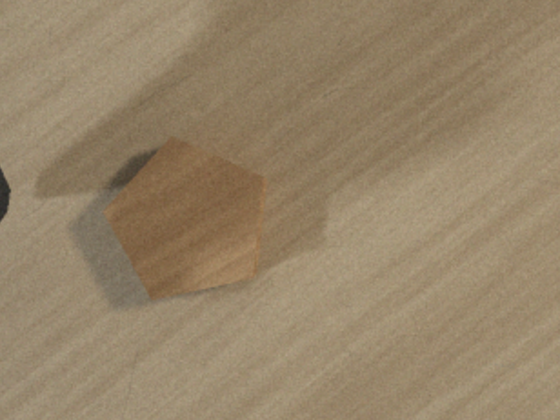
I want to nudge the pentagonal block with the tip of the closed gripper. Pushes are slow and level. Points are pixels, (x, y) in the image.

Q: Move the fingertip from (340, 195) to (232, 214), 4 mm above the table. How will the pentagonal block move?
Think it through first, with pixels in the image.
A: In the image, it goes mostly left.
The center of mass is at (192, 219).
The push's line passes through the center of mass.
Pushing left, through the center of mass, slides it with almost no turn.
Answer: It slides along with almost no turn.
